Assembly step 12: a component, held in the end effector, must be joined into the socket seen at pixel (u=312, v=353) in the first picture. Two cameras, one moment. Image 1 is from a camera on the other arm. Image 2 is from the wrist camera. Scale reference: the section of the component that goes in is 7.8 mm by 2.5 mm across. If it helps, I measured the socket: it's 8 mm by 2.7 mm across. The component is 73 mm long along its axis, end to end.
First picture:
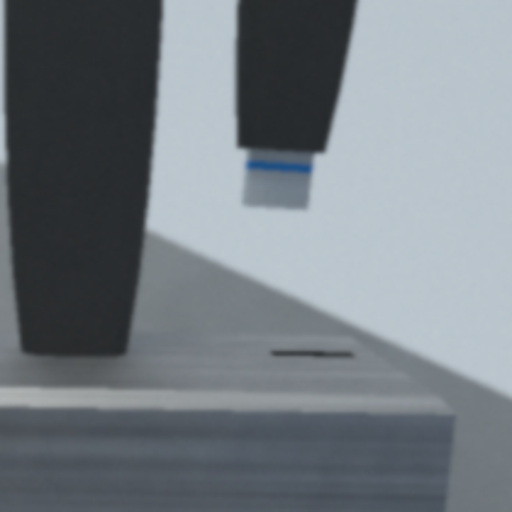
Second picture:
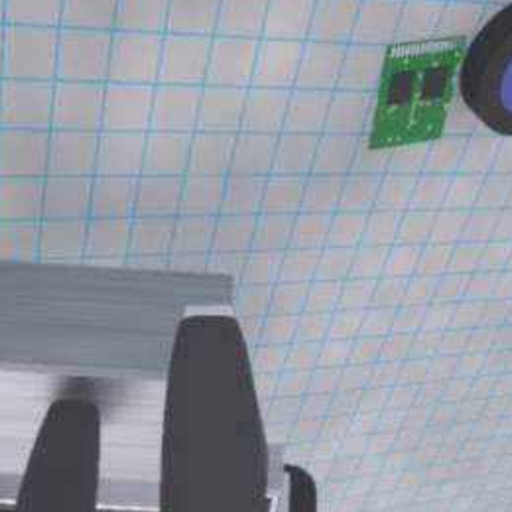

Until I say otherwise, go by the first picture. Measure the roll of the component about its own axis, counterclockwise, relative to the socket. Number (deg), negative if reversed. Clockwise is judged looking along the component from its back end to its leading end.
3
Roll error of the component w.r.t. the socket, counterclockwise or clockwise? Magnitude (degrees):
Counterclockwise, 3 deg
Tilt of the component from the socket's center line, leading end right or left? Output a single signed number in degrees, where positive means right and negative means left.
-2
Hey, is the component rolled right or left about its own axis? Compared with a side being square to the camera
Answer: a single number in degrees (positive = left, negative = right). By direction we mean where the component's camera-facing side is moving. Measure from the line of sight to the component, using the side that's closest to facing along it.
-14
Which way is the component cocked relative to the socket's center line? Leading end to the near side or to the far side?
Near side
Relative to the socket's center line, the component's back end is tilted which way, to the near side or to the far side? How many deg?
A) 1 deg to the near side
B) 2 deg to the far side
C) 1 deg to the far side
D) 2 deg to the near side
B
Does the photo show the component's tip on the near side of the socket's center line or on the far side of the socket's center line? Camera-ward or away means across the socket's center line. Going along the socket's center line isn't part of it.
Far side
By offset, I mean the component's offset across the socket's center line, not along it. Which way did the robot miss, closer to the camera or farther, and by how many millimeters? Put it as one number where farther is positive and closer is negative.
+35.9 mm
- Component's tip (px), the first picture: [274, 208]
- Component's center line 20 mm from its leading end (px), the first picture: [292, 38]
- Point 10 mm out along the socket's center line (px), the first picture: [320, 249]
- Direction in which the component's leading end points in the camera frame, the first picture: [-0.06, 0.97, 0.22]
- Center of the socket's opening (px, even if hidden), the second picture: [189, 422]
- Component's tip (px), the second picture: [208, 311]
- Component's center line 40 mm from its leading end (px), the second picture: [212, 479]
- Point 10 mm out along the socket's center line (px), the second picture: [187, 457]
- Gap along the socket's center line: 11.5 mm
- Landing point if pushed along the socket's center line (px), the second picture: [210, 272]
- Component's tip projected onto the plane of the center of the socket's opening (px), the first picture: [268, 300]
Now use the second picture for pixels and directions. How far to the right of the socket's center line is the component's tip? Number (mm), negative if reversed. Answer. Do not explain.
2.2
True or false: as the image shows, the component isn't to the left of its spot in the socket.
True
